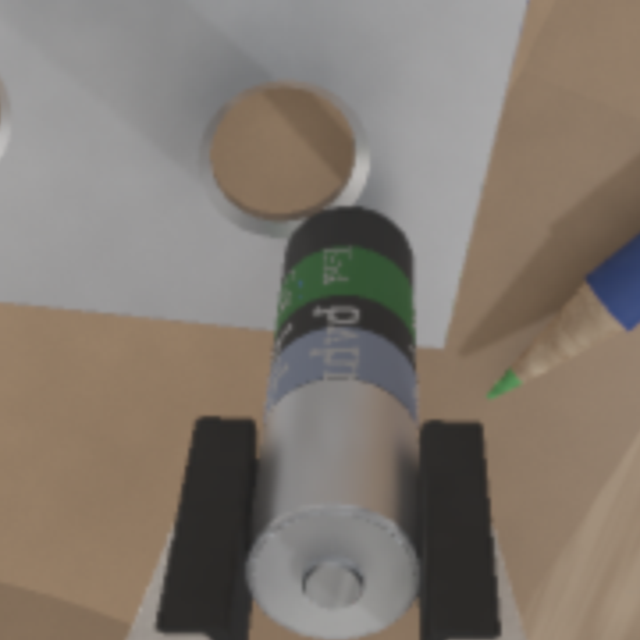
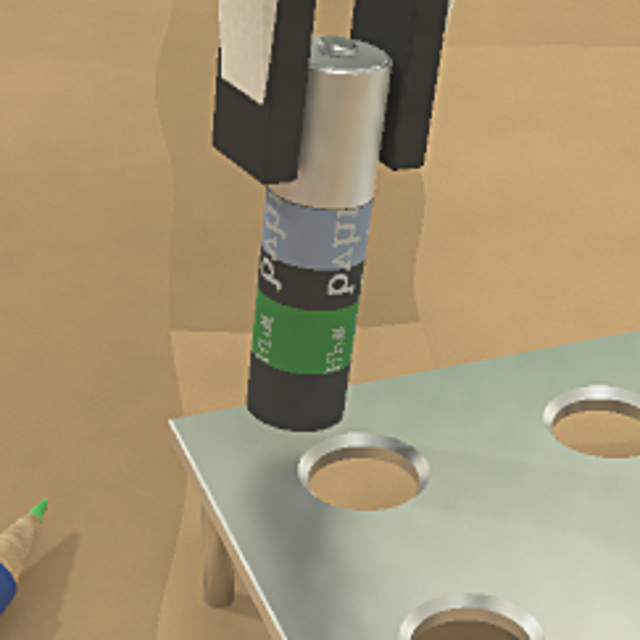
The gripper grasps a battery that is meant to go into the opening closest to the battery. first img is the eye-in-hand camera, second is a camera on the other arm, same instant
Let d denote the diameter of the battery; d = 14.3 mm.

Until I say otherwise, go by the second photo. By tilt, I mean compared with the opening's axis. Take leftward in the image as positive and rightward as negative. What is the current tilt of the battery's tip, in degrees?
5.4°
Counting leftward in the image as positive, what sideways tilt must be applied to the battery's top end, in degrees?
5.4°
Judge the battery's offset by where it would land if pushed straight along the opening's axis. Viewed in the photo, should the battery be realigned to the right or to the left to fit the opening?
Right
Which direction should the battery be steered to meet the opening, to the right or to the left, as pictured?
It should be steered to the right.
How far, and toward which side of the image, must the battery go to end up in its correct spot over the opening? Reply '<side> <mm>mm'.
right 10mm
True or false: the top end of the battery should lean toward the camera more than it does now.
True
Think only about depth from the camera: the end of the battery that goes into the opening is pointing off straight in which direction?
Toward the camera
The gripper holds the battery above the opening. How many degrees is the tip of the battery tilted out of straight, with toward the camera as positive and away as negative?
+6.3°
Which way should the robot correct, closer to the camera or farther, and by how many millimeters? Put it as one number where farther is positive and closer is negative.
-4 mm
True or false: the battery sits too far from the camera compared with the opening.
True
